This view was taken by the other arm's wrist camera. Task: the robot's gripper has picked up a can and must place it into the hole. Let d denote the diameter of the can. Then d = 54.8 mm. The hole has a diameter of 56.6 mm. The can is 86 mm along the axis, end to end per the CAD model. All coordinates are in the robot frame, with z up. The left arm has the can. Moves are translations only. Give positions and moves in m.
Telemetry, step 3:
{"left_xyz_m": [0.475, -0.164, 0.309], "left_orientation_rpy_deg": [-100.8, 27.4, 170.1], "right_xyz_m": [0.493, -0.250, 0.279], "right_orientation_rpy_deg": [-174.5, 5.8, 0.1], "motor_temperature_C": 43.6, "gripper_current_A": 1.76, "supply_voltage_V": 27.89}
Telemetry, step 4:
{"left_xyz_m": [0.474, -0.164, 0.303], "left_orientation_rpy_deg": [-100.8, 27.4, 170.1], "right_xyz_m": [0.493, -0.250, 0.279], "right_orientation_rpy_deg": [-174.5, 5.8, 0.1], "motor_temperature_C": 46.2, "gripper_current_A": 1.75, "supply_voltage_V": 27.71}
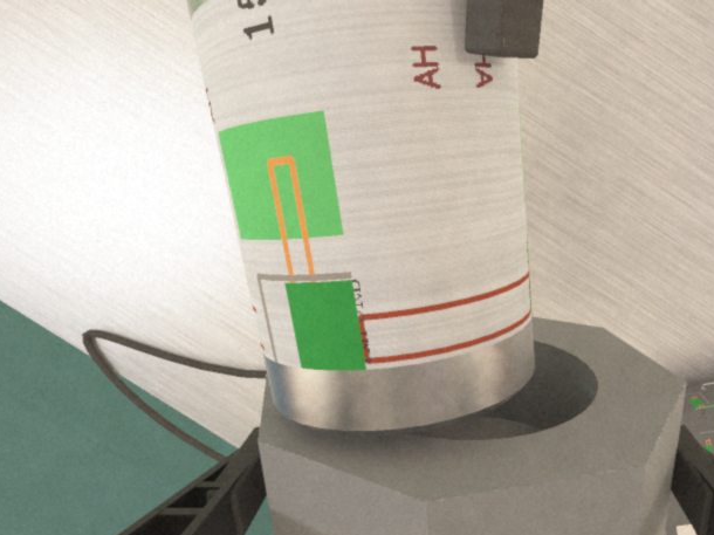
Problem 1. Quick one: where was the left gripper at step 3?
[0.475, -0.164, 0.309]
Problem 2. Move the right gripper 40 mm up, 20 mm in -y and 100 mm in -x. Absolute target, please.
[0.393, -0.270, 0.319]
